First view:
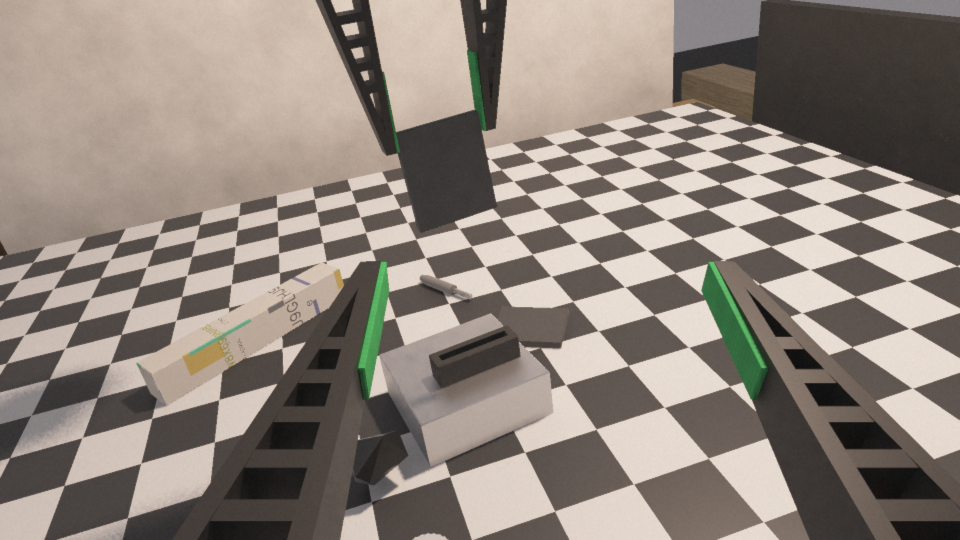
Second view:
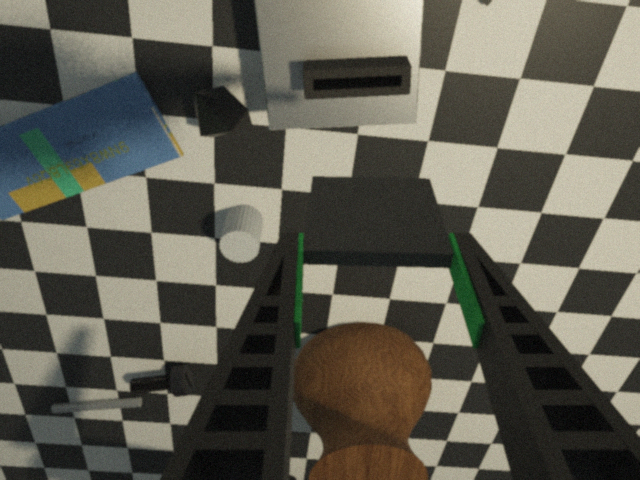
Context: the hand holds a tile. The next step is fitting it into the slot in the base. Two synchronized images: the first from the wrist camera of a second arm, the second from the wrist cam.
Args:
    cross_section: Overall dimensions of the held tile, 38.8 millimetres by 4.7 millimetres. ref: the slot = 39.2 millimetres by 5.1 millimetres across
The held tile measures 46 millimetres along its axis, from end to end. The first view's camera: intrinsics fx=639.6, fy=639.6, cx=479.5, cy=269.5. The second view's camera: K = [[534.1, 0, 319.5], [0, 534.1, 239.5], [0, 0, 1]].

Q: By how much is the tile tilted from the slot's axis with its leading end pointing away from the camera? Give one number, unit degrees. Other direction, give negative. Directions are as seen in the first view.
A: -4

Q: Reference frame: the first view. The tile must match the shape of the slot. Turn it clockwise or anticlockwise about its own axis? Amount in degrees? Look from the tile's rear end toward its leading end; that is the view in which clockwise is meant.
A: anticlockwise, 3°

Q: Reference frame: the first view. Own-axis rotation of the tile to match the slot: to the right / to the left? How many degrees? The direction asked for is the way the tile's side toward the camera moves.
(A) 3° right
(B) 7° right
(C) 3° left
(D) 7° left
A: A

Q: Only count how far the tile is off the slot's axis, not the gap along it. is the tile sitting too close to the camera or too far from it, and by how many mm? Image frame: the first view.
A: too close to the camera, 6.4 mm

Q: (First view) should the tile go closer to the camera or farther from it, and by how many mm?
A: farther from the camera, 6.4 mm

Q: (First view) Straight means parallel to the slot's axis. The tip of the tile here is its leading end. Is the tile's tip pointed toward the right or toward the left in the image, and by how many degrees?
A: Toward the right, 4°

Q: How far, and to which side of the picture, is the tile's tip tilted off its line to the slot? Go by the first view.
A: 4° to the right

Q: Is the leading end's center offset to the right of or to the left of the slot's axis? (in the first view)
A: right

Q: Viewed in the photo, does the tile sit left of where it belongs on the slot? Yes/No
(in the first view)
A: No
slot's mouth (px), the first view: [473, 345]
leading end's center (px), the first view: [458, 218]
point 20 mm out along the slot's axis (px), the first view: [468, 313]
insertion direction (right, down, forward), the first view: [0.13, 0.87, 0.48]
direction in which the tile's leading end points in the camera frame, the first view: [0.20, 0.88, 0.42]
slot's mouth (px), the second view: [357, 82]
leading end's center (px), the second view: [370, 183]
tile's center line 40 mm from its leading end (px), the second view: [376, 247]
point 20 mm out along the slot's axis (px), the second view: [360, 99]
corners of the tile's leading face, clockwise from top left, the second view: [312, 175], [429, 178], [428, 190], [312, 188]
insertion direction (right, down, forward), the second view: [0.00, -0.59, 0.81]
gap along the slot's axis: 76.6 mm
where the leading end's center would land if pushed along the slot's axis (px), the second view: [357, 97]
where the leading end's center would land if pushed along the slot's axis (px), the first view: [479, 351]
